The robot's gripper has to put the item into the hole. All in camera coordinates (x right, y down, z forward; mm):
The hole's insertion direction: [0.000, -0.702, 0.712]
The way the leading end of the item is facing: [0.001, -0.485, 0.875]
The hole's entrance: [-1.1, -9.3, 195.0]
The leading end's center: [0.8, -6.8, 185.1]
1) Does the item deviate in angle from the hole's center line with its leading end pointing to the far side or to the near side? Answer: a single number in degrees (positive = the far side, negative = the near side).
16

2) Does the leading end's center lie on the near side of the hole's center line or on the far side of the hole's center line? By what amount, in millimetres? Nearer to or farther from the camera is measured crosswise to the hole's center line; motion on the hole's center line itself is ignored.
near side, 5.2 mm

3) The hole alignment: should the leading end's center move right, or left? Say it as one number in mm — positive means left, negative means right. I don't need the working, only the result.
1.9
